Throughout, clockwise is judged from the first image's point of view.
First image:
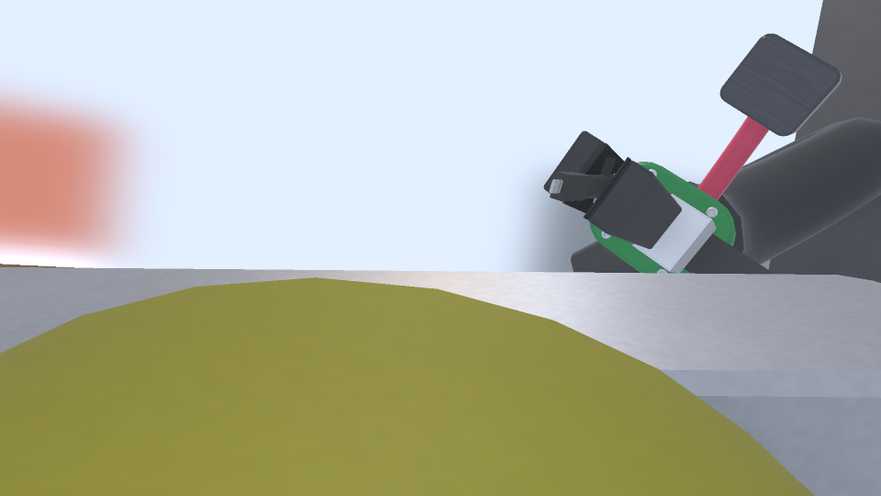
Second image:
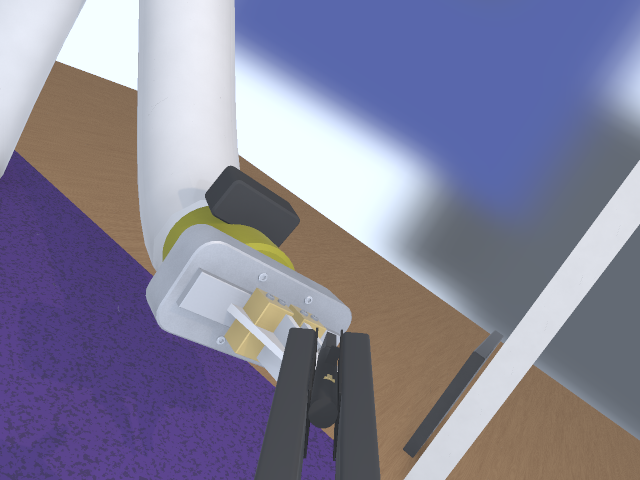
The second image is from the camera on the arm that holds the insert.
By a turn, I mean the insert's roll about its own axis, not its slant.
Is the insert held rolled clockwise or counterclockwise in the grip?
Counterclockwise
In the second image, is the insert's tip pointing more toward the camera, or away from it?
Away
